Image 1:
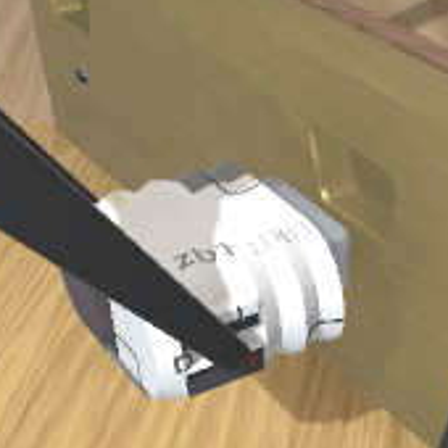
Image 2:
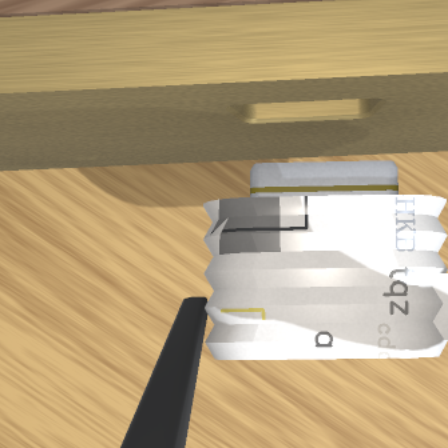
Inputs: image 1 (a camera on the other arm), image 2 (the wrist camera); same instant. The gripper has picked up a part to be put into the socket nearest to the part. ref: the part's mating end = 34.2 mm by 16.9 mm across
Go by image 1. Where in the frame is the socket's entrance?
x=352, y=186
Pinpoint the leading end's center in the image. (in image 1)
x=313, y=234
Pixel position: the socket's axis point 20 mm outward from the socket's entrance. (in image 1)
x=269, y=214
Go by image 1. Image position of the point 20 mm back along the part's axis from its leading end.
x=225, y=263
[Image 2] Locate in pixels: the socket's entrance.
x=306, y=111
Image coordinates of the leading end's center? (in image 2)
x=323, y=168
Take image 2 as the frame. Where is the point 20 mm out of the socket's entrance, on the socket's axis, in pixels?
x=309, y=197
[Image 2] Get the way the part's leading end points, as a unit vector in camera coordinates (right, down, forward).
[-0.01, -1.00, 0.01]
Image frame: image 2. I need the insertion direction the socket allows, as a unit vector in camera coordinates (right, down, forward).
[-0.04, -1.00, 0.00]
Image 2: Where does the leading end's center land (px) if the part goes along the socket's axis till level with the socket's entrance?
x=321, y=117
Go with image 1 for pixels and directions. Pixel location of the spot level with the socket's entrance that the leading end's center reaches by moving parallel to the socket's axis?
x=362, y=217
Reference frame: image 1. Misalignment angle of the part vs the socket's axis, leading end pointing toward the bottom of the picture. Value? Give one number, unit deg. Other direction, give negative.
1.3
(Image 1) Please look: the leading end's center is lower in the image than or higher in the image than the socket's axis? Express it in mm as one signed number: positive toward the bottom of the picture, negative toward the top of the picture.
7
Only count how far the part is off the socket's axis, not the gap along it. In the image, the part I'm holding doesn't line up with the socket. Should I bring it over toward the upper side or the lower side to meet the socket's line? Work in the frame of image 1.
upper
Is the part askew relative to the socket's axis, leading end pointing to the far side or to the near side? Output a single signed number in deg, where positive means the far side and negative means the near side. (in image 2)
0.7
